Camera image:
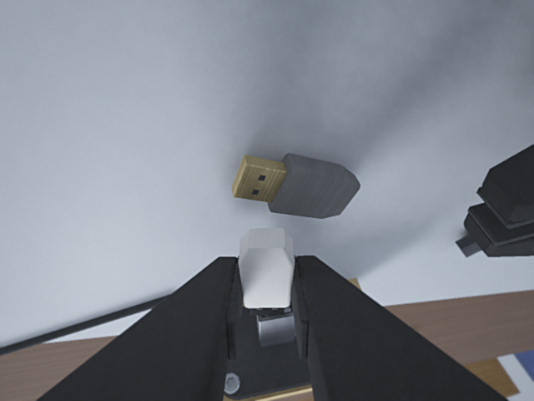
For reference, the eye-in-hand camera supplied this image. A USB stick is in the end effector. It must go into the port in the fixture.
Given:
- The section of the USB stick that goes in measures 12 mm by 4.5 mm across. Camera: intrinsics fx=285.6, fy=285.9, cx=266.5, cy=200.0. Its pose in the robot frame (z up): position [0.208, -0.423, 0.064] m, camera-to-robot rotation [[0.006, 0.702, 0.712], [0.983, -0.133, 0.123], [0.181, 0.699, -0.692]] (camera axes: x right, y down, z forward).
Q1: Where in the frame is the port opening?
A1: [277, 308]
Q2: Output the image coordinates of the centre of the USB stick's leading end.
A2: [267, 309]
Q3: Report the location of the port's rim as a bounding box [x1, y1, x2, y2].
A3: [259, 299, 295, 318]
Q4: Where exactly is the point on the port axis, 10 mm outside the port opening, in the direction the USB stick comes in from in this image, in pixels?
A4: [277, 295]
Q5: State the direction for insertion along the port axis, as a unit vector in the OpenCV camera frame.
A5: [0.01, 0.70, 0.71]
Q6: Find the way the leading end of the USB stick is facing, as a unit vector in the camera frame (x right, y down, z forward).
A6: [0.01, 0.70, 0.71]
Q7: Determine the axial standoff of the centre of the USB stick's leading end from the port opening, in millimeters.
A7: 1.1
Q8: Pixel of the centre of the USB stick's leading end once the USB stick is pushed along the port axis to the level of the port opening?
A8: [267, 310]
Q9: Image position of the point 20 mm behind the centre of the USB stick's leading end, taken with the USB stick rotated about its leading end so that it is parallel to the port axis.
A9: [266, 281]
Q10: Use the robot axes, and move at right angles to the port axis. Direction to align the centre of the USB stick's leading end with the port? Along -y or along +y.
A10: +y
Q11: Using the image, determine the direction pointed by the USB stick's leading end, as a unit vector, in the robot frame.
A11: [1.00, 0.00, 0.00]
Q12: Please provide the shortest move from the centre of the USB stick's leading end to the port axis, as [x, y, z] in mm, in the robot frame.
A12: [0.0, 3.7, -0.1]
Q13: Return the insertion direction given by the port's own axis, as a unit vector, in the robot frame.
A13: [1.00, 0.00, 0.00]
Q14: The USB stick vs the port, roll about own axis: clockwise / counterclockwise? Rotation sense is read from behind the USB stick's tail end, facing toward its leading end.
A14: clockwise
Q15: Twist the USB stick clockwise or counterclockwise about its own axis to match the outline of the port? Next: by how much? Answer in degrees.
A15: 10 degrees counterclockwise
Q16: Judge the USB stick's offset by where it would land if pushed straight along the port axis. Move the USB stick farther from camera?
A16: Yes
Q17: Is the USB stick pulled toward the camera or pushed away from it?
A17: pulled
